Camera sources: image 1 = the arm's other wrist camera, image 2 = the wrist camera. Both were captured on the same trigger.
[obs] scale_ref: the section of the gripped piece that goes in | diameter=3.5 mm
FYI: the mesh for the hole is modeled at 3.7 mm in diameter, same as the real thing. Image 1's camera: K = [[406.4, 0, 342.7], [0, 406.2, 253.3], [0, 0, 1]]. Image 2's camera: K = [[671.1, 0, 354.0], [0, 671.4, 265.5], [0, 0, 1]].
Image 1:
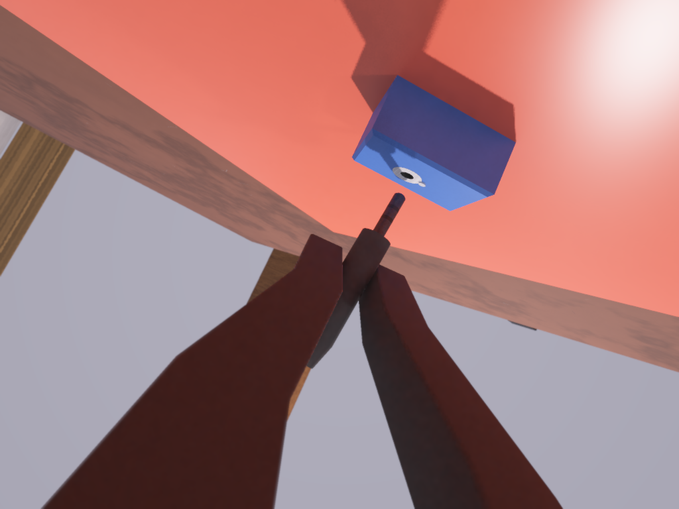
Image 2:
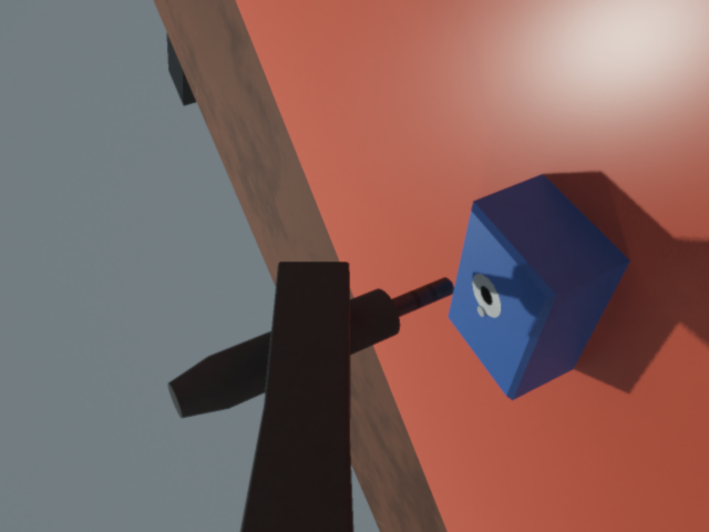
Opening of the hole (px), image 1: (407, 175)
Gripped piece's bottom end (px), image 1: (400, 195)
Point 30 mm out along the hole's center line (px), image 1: (360, 278)
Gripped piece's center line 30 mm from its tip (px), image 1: (346, 287)
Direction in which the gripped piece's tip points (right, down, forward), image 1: [0.50, -0.84, 0.21]
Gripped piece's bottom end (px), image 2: (449, 285)
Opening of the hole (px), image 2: (486, 295)
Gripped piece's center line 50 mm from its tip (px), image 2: (187, 395)
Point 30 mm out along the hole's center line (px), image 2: (334, 363)
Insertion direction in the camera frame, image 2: [0.88, -0.36, 0.30]
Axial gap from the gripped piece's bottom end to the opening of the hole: 3.5 mm
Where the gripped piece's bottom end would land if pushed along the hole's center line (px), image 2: (465, 278)
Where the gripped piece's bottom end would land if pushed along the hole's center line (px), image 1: (405, 184)
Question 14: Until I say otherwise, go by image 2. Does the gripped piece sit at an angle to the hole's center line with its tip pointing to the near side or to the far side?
Far side
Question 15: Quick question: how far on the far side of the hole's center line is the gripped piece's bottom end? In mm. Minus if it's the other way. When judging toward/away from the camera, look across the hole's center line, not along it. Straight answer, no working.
4.7
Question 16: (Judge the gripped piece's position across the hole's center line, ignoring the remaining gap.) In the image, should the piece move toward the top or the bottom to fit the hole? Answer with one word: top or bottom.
bottom
